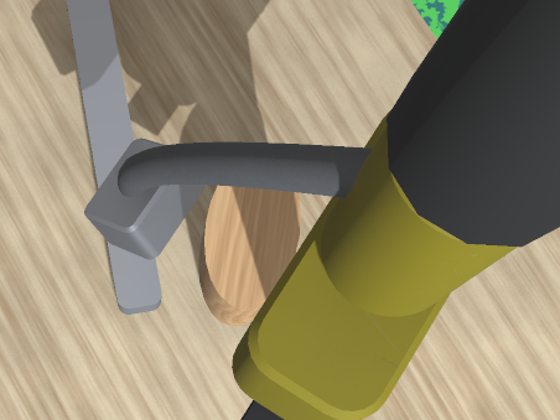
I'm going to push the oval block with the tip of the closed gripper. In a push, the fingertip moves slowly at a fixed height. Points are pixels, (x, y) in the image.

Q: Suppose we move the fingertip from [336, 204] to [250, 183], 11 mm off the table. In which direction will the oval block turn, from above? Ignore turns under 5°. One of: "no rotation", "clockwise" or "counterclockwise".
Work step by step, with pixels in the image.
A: In the image, it goes mostly left.
The center of mass is at [247, 241]. Projected to the push's height, it's at [245, 247].
The push's line passes above the center of mass.
Pushing left, above the center of mass, turns it counterclockwise.
Answer: counterclockwise
